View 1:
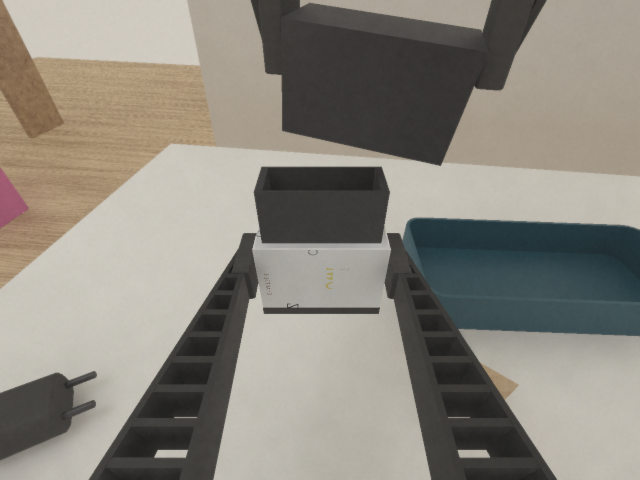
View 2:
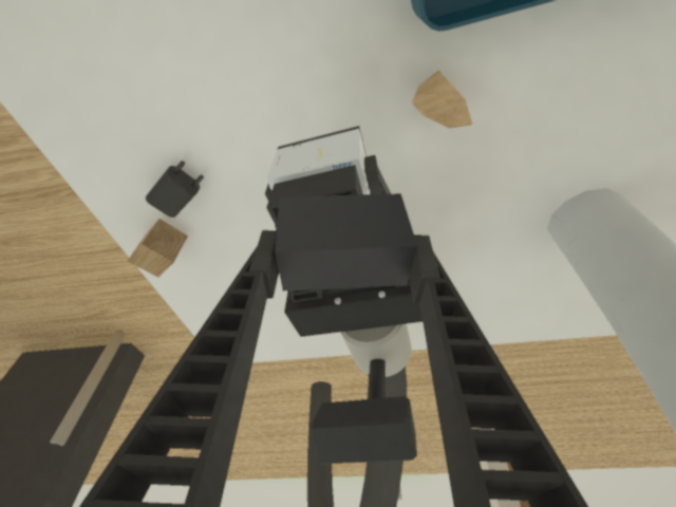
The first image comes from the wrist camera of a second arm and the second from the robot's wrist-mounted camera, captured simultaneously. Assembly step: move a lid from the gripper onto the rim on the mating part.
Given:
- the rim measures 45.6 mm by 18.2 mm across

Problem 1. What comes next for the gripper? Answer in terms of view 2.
Swing the lid's back end 6 degrees to the left and 4 degrees nearer to the camera, pivoting on its leading end. Turn it 16 degrees anticlockwise, as seen from its back end. Shift the lid 11.7 mm to the left and 10.8 mm further from the camera. Then guide it straight on.
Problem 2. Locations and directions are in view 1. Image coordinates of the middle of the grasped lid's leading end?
[365, 131]
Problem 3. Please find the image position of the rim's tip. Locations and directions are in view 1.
[321, 178]
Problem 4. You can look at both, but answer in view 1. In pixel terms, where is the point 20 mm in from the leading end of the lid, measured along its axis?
[377, 67]
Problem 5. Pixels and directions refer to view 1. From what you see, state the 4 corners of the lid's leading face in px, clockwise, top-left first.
[305, 103], [441, 131], [440, 166], [282, 131]
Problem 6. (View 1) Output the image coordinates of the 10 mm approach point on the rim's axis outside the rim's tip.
[321, 151]
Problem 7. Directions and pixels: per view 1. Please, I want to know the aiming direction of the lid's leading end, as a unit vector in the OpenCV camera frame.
[-0.08, 0.69, 0.72]
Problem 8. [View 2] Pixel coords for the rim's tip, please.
[315, 213]
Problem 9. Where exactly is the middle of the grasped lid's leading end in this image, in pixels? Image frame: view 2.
[340, 216]
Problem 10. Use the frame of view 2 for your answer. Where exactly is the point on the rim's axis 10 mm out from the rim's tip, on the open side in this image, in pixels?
[313, 225]
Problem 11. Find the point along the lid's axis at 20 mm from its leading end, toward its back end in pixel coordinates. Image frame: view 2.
[343, 249]
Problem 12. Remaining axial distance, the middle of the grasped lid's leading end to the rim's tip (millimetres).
14.6 mm
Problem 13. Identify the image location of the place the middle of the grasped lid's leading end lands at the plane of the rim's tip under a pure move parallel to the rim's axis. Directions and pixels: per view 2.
[341, 197]
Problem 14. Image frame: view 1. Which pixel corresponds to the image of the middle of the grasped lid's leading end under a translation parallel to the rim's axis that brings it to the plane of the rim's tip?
[361, 170]
